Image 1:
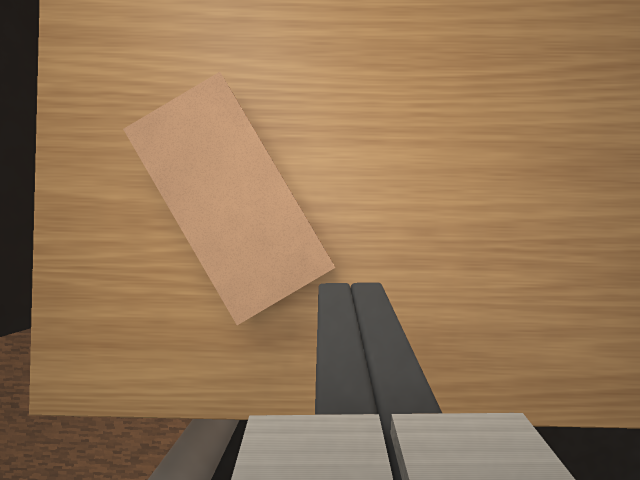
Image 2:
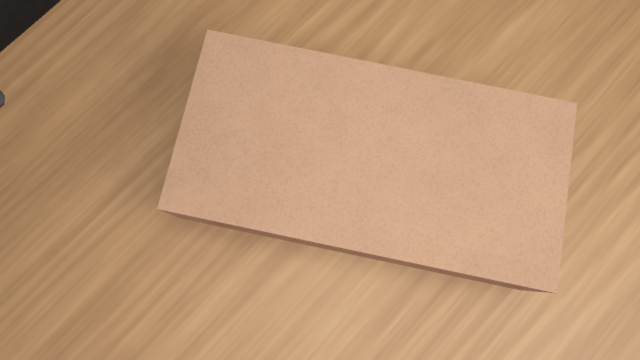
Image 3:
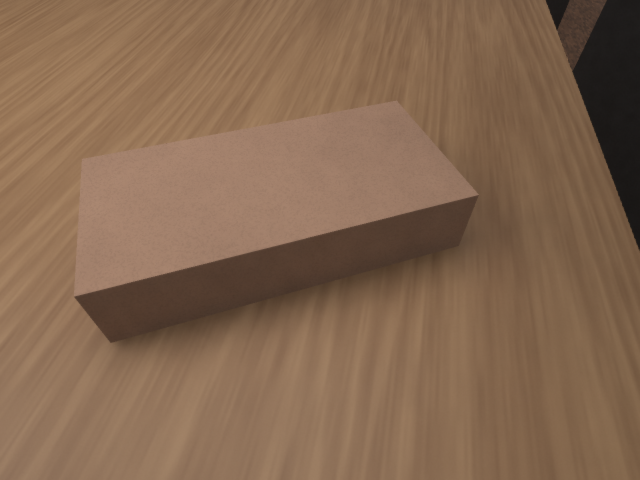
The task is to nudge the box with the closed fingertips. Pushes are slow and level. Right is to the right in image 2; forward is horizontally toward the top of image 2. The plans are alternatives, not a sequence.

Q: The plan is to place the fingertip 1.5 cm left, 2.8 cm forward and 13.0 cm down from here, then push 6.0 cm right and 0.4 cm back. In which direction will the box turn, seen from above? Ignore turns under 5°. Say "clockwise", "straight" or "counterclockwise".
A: straight

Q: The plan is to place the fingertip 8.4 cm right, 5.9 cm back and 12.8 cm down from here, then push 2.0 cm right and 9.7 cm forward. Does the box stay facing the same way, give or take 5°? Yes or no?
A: Yes

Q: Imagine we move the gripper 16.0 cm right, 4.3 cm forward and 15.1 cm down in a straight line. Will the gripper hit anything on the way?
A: Yes.

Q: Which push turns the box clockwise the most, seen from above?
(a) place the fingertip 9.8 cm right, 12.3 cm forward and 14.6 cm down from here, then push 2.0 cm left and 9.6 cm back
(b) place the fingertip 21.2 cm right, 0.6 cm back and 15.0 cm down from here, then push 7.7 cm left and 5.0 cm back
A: (b)

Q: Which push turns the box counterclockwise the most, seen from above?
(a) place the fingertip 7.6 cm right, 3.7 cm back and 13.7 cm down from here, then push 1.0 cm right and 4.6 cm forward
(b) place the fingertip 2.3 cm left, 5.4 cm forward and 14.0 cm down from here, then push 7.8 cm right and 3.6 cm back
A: (b)

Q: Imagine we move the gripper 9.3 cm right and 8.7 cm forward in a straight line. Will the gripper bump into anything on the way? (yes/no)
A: no
